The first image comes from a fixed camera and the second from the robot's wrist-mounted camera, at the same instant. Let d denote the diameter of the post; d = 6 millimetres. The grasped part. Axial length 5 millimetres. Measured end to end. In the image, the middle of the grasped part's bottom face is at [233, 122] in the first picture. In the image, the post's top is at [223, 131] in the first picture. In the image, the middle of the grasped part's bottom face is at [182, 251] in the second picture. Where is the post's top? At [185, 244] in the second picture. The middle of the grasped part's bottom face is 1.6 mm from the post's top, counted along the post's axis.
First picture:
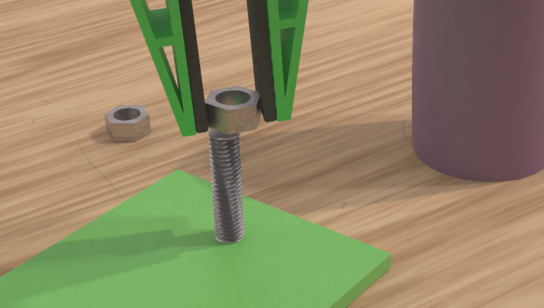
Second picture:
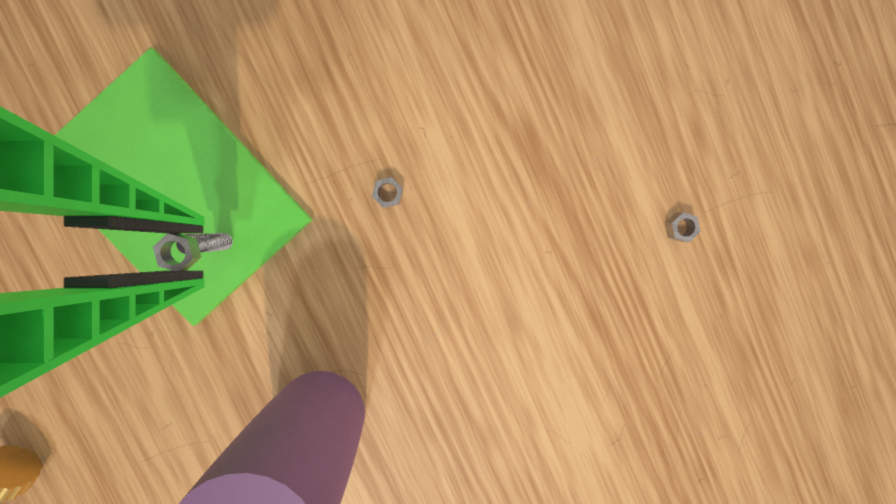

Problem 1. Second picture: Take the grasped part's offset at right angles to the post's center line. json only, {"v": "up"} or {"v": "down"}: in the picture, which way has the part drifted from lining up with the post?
{"v": "down"}

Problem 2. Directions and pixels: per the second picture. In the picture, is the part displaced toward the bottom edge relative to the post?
Yes

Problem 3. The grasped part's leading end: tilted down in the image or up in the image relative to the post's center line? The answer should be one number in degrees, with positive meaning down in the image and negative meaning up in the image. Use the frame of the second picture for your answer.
-1

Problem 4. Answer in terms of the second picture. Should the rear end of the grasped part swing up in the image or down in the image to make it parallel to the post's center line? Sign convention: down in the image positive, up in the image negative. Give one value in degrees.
-1

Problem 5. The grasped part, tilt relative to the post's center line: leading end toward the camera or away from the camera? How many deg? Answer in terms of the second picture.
away, 2°
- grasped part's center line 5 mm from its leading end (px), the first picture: [233, 98]
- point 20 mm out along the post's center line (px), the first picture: [218, 32]
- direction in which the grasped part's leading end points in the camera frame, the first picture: [0.01, 0.89, 0.46]
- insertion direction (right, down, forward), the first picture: [0.03, 0.87, 0.49]
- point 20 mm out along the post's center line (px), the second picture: [139, 247]
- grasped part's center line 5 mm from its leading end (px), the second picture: [173, 252]
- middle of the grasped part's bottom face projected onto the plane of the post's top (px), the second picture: [186, 251]
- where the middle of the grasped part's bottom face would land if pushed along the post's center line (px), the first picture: [234, 130]
